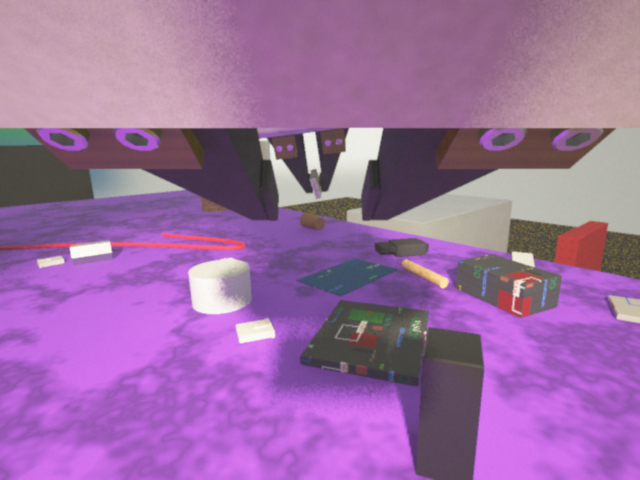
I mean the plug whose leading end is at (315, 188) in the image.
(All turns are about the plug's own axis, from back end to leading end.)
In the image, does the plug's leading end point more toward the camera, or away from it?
toward
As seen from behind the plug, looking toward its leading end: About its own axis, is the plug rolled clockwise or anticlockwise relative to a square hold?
clockwise
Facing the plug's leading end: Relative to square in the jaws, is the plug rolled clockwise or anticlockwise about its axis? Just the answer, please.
anticlockwise
